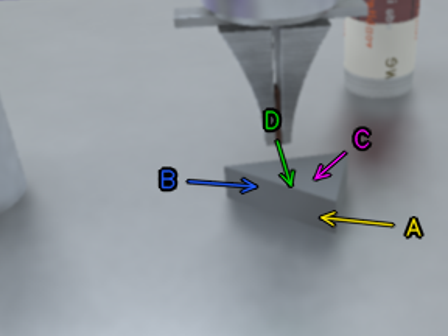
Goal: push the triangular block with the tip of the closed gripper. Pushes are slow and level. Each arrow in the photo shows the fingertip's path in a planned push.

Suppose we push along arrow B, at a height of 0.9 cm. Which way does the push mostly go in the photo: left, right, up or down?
right

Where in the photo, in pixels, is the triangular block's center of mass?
(302, 188)

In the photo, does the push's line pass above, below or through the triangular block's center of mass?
Through it

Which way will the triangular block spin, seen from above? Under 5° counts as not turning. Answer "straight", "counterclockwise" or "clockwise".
straight
